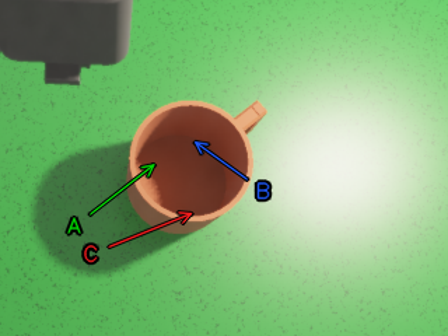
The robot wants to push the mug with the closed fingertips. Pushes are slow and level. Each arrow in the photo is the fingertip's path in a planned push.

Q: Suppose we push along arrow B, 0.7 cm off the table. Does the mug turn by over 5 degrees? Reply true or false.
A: true
